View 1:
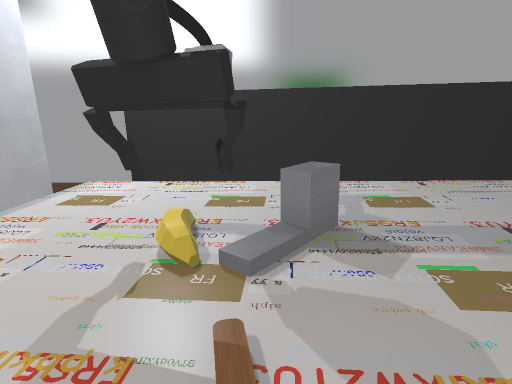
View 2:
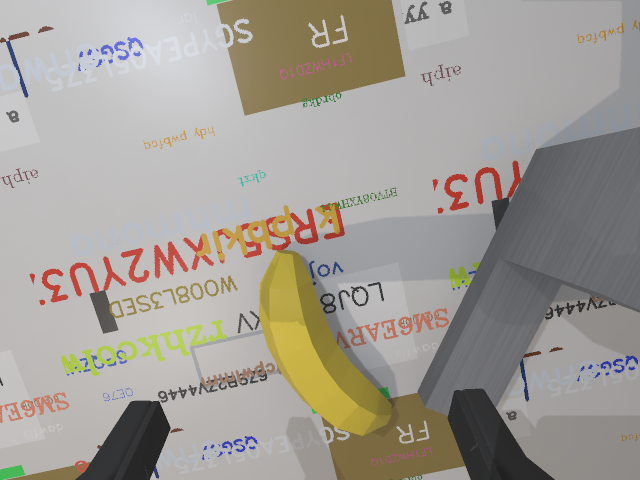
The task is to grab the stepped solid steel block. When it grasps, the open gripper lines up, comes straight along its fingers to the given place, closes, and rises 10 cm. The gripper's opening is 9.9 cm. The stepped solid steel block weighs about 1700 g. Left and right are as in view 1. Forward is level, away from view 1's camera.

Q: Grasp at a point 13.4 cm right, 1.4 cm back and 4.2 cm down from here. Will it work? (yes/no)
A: no
